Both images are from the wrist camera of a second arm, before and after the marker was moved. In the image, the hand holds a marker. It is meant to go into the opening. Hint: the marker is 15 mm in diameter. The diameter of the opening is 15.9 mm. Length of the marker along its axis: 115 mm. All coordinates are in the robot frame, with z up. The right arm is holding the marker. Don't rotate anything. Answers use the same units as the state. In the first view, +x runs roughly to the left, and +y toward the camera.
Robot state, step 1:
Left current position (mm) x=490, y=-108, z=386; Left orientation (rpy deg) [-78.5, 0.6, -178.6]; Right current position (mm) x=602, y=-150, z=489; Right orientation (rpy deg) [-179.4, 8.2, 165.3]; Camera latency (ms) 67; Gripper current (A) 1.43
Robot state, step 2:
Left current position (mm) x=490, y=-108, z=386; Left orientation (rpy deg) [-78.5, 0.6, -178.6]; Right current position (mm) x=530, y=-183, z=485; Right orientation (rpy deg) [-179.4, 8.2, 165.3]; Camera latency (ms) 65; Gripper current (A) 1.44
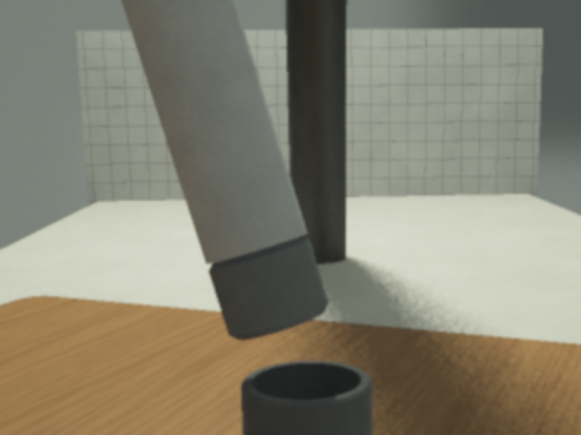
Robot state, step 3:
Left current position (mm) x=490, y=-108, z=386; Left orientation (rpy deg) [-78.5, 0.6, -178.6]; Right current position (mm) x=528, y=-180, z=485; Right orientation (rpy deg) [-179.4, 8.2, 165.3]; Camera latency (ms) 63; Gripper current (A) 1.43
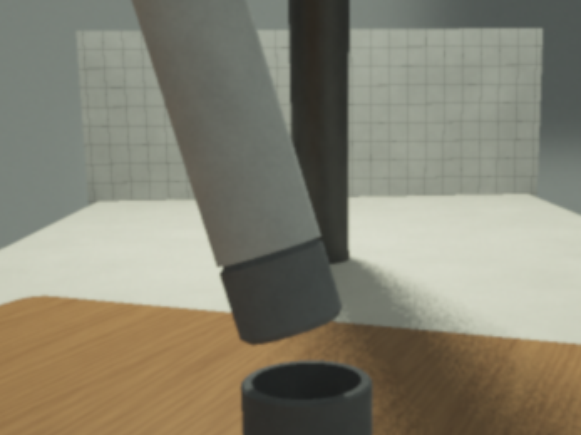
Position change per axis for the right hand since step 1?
x=-74, y=-30, z=-4
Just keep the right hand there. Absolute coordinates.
x=528, y=-180, z=485
